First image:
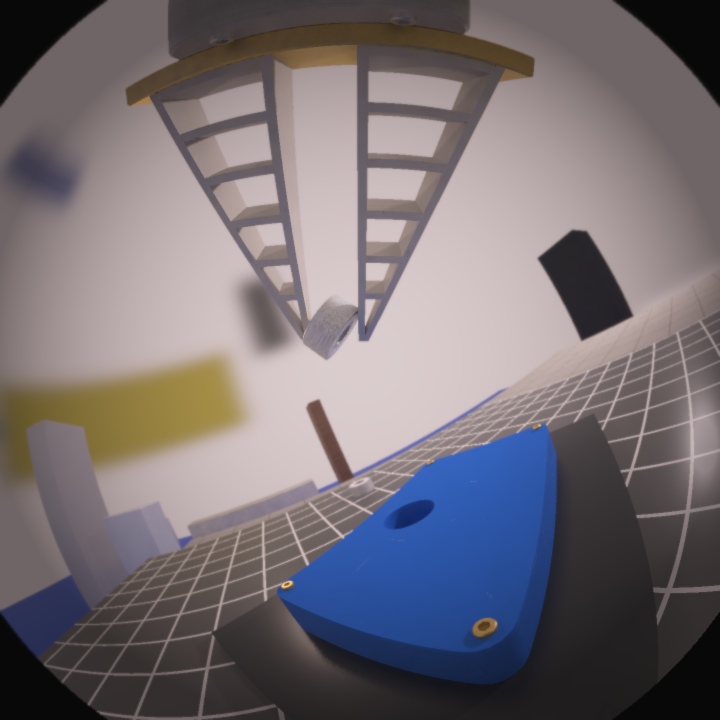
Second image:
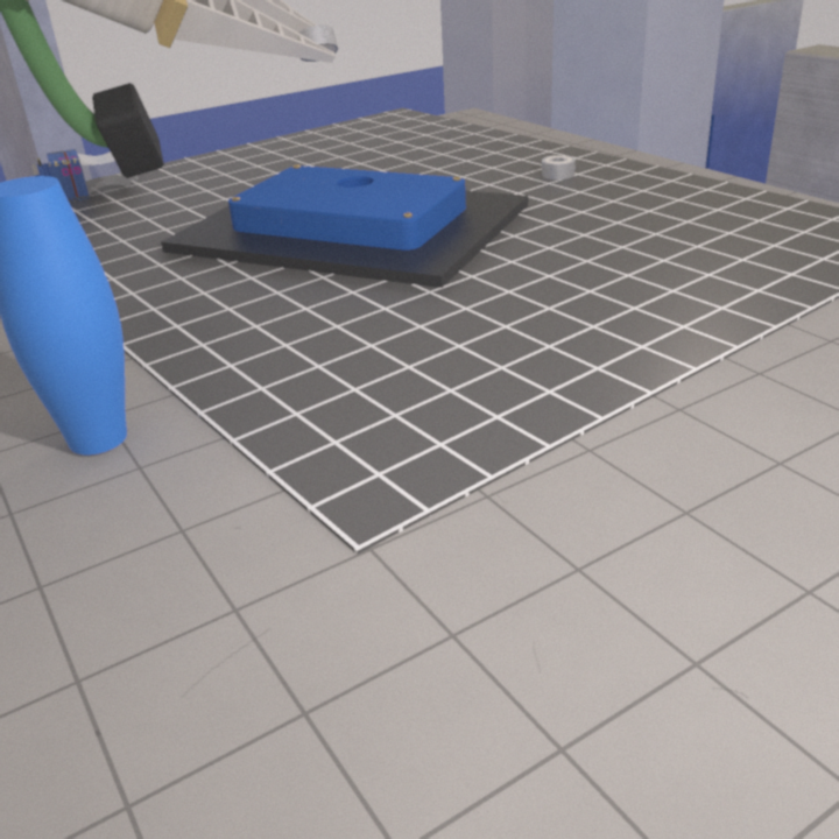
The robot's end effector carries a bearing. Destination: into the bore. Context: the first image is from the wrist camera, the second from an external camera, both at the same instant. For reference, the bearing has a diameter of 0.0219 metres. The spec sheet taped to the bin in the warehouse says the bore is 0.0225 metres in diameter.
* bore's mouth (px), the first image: (408, 513)
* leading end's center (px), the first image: (343, 335)
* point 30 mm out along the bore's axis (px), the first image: (379, 450)
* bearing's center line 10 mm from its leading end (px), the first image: (321, 319)
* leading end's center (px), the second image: (318, 52)
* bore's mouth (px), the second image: (355, 181)
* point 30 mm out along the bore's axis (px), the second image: (350, 130)
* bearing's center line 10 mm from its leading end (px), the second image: (314, 34)
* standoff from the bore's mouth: 74.1 mm
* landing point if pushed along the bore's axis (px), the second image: (333, 187)
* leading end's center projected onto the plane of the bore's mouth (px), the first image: (427, 521)

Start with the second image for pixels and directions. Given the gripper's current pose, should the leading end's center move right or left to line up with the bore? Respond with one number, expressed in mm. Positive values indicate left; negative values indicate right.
-12.9

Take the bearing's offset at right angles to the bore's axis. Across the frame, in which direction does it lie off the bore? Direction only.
left

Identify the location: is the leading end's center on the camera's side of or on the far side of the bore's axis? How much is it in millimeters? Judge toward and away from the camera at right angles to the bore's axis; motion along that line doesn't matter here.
7.3 mm to the camera's side

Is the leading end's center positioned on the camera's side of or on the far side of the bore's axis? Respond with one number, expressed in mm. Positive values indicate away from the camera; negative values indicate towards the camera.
-7.3

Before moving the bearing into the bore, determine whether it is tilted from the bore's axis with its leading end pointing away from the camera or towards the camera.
towards

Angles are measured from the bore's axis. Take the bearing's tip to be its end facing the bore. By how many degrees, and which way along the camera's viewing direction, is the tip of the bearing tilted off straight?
30.3° toward the camera

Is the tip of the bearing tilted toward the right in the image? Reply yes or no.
yes

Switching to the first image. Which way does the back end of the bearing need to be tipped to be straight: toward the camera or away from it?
The back end needs to be tipped away from the camera.

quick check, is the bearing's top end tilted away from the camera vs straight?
no
